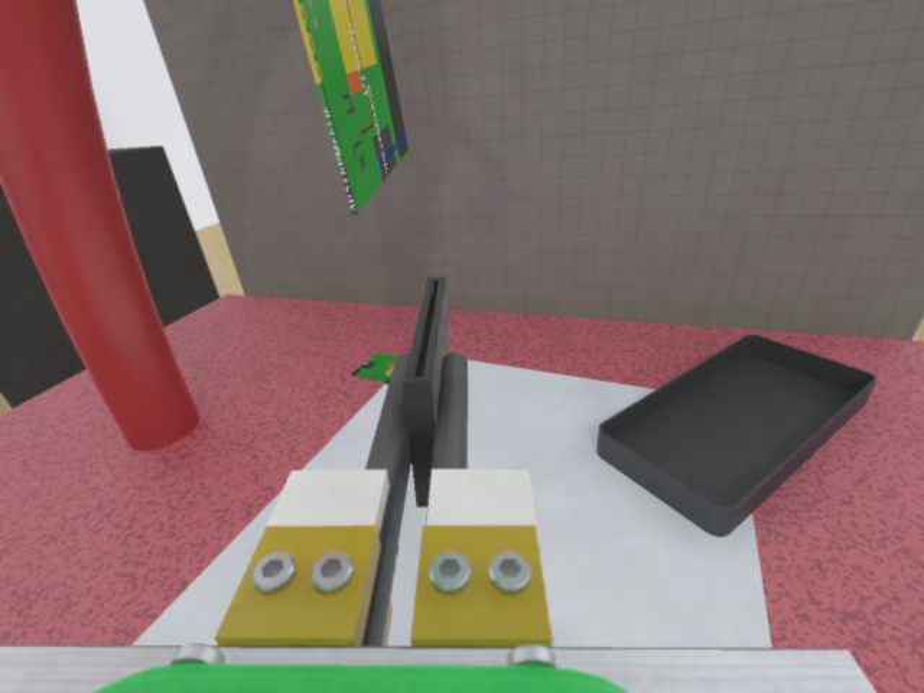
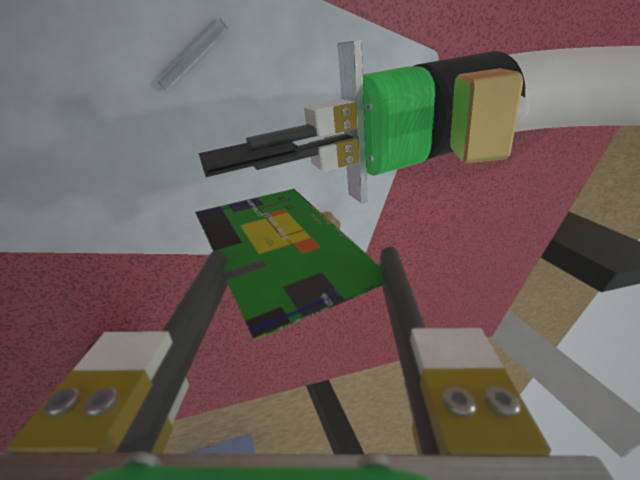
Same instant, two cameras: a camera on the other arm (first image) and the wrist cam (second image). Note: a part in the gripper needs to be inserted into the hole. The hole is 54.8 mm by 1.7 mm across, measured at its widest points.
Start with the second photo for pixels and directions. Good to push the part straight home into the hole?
No. Tilt the part's rear end 7° to the left and 5° toward the top of the picture, pivoting on its leading end. Twist it 5° anticlockwise, as seen from its rear end. Shift the part 11.2 mm to the right and 11.1 mm toward the top of the picture. Then push it straight in.
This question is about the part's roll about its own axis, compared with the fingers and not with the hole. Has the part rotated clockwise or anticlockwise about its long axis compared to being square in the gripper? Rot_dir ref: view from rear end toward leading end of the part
clockwise
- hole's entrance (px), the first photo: (429, 317)
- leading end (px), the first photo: (386, 176)
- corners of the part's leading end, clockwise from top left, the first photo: (404, 151), (407, 151), (359, 213), (354, 213)
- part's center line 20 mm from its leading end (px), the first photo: (365, 84)
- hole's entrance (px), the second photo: (253, 161)
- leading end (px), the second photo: (247, 199)
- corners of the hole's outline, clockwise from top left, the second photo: (208, 170), (294, 150), (294, 152), (209, 173)
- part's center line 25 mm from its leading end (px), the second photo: (264, 221)
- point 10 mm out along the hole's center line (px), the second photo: (257, 165)
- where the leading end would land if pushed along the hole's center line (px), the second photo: (237, 181)
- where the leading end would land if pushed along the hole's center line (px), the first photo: (399, 298)
